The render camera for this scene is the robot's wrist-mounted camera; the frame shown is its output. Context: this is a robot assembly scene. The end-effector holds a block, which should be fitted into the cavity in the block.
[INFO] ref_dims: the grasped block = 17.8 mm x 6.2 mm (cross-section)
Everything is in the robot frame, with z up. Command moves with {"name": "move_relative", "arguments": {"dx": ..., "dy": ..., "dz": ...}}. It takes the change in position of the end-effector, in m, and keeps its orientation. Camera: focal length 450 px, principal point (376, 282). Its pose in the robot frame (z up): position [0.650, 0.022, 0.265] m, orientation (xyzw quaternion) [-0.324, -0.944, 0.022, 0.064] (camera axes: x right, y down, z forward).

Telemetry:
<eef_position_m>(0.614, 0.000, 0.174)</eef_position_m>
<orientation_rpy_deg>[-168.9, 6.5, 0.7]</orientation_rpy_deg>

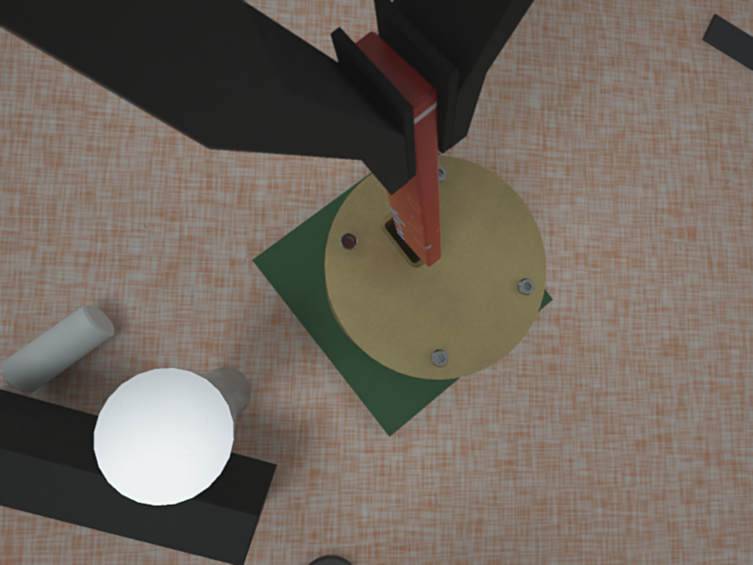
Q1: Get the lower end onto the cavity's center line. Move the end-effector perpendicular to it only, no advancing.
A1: {"name": "move_relative", "arguments": {"dx": -0.001, "dy": -0.005, "dz": 0.000}}
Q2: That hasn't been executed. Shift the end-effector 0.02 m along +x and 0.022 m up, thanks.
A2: {"name": "move_relative", "arguments": {"dx": 0.020, "dy": 0.000, "dz": 0.022}}
